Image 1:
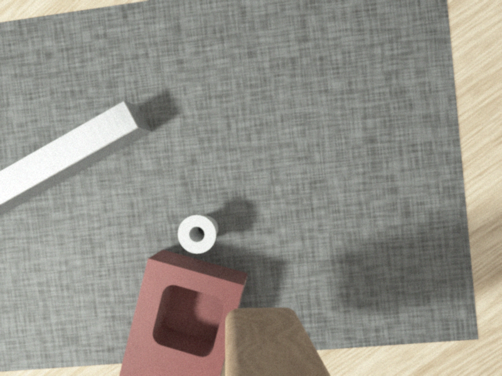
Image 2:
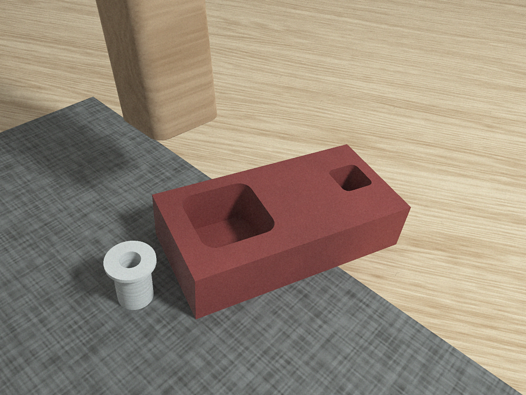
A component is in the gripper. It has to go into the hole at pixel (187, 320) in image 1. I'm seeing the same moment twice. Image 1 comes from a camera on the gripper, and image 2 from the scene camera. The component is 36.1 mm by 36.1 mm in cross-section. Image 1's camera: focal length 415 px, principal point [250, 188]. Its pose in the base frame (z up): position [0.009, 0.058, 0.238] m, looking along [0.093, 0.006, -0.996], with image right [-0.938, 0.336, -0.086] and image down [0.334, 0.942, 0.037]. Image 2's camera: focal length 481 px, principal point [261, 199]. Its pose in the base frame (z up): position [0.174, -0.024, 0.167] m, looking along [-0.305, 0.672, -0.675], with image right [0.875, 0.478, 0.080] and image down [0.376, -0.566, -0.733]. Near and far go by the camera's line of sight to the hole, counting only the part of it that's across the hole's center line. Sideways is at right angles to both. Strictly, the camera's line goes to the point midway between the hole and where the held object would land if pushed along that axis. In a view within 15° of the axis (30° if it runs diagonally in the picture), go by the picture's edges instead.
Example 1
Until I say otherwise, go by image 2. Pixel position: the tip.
[170, 117]
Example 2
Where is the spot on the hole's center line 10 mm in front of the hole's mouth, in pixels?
[228, 197]
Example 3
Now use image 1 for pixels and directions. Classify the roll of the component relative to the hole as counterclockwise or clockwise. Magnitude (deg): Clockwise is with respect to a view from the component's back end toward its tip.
15° counterclockwise
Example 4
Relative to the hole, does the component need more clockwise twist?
Yes.
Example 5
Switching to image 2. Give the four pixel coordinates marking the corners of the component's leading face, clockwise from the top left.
[120, 117], [180, 94], [221, 116], [158, 143]
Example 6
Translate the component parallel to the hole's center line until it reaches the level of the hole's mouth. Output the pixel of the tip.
[173, 166]
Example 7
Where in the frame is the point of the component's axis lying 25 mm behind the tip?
[161, 67]
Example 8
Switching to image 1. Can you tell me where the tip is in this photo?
[261, 343]
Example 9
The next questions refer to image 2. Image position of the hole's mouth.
[227, 213]
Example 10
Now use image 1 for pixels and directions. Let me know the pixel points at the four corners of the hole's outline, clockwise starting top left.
[165, 282], [226, 299], [210, 360], [149, 342]
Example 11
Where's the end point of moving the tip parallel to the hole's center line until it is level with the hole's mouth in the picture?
[264, 321]
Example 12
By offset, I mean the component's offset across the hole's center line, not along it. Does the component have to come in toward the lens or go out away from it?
out
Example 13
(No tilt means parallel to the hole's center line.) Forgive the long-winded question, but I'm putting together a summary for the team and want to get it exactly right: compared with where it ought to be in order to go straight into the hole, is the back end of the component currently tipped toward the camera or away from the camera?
Toward
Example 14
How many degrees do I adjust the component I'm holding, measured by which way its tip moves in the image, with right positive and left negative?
8°
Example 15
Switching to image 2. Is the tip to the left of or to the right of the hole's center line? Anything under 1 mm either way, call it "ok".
Left
